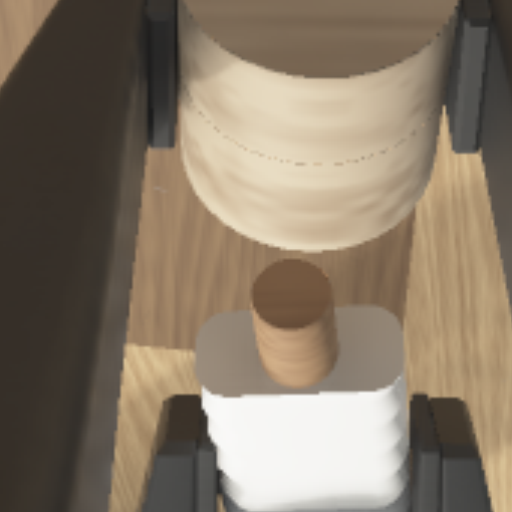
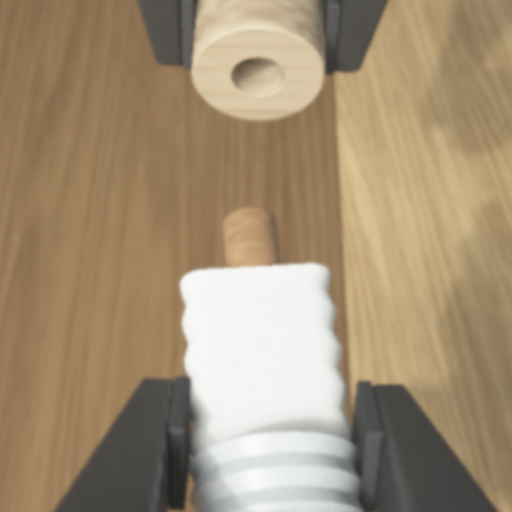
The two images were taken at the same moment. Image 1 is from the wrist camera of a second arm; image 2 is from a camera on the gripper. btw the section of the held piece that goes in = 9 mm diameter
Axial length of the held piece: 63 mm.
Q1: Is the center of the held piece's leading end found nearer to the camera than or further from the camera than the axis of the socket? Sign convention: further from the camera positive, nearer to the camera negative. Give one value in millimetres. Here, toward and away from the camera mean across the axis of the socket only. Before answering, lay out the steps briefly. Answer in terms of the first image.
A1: The first image: leading end at (290, 293), socket at (308, 143)
The second image: leading end at (249, 222), socket at (258, 77)
Let g be the gap along the axis, d the offset away from the first image's camera, and s the offset to the right in the first image
s ≈ -0.8 mm
In the first image it looks 15.9 mm out along the axis: 0.6 g - 0.8 d = 15.9
In the second image it looks 23.2 mm out along the axis: 0.73 g + 0.68 d - 0.03 s = 23.2
Solving: g = 29.6 mm, d = 2.3 mm
Answer: 2.3
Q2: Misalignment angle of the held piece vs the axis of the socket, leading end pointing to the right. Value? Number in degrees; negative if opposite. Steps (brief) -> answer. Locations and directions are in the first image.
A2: Leading end at (290, 293)
50 mm back along its center line: (320, 502)
If it were straight, that would be at (279, 505)
The difference has a component of 40.8 px to the right
At about 7.74 px/mm, that's 40.8 / 7.74 = 5.3 mm
Its tail end leans asin(5.3 / 50) = 6° that way, so its leading end points to the left
Answer: -6
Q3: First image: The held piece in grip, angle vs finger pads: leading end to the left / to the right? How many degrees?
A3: Left, 6°
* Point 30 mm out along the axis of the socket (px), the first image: (297, 315)
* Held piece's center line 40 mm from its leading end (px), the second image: (272, 452)
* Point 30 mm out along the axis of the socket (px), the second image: (254, 216)
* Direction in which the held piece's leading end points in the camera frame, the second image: [-0.08, -0.88, 0.47]
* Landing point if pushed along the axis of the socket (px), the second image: (254, 86)
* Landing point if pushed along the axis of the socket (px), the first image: (300, 122)
